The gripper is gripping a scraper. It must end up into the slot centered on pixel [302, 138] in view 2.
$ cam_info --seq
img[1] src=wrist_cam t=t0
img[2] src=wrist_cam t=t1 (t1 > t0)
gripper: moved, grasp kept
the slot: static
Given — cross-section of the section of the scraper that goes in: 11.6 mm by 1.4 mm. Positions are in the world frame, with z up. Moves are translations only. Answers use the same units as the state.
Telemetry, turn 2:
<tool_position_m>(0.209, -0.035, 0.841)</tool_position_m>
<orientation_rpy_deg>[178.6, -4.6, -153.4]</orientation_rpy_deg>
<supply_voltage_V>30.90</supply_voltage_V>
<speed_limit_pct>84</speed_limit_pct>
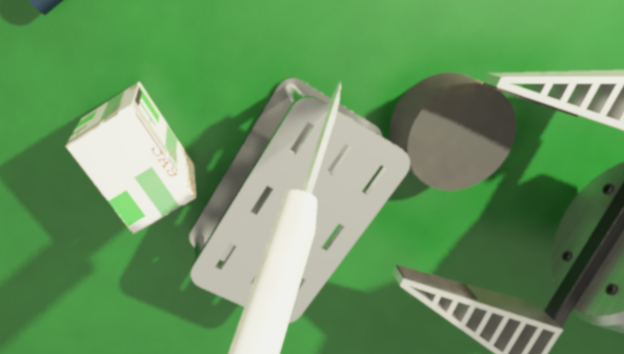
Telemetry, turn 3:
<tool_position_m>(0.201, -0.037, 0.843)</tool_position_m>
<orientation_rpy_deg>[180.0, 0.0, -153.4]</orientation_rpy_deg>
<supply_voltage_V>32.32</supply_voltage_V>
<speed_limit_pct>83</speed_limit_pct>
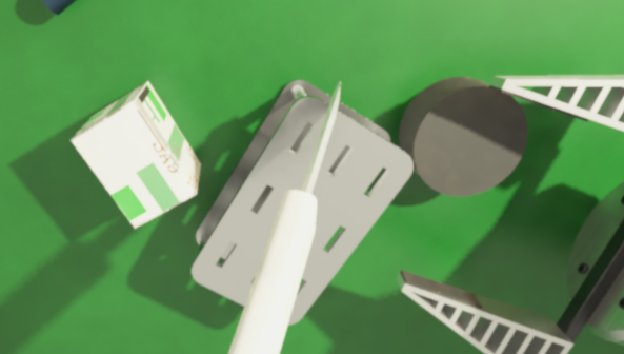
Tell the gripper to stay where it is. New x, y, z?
(0.201, -0.037, 0.843)
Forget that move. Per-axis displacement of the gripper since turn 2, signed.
(-0.008, -0.002, 0.002)
